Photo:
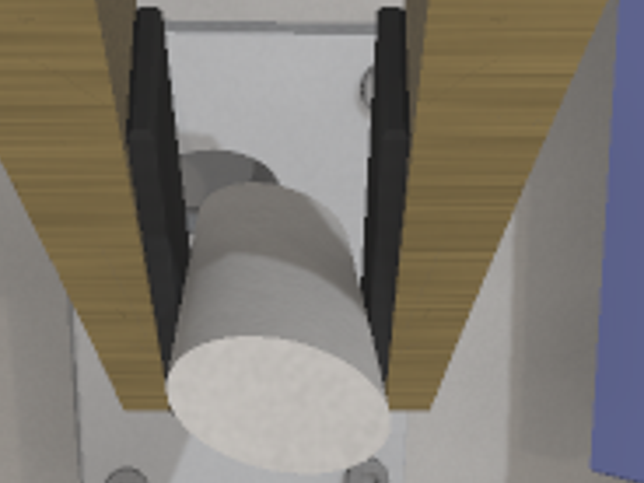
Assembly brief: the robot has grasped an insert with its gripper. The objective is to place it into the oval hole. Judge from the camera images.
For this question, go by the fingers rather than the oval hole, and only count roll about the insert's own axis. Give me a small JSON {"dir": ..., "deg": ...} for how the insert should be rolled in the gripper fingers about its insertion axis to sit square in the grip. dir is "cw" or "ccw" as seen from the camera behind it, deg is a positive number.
{"dir": "ccw", "deg": 15.0}
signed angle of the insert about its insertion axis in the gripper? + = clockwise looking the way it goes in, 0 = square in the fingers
+15.0°
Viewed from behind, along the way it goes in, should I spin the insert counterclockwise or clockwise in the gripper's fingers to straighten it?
counterclockwise
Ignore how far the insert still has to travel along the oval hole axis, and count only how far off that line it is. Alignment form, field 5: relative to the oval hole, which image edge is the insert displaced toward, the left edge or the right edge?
Right edge
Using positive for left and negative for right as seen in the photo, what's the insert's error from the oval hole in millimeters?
-2.9 mm
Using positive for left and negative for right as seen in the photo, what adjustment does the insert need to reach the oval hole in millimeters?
+2.9 mm
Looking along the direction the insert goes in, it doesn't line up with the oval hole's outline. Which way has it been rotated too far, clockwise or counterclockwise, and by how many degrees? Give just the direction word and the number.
clockwise 13.3
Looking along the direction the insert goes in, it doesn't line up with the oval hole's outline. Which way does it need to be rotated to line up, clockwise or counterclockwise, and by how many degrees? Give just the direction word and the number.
counterclockwise 13.3
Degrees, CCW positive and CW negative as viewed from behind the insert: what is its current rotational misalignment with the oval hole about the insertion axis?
-13.3°
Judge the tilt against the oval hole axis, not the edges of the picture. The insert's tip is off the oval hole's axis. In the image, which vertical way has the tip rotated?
Up
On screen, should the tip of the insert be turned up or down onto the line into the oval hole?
down
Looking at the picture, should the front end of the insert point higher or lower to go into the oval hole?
lower
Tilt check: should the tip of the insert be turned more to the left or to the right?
left
